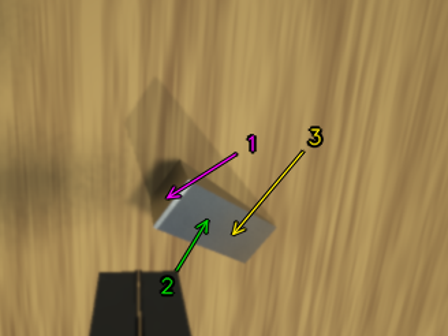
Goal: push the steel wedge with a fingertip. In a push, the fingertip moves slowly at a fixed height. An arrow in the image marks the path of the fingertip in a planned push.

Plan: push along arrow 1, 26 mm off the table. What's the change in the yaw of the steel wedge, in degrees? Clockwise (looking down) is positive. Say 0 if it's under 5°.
-35
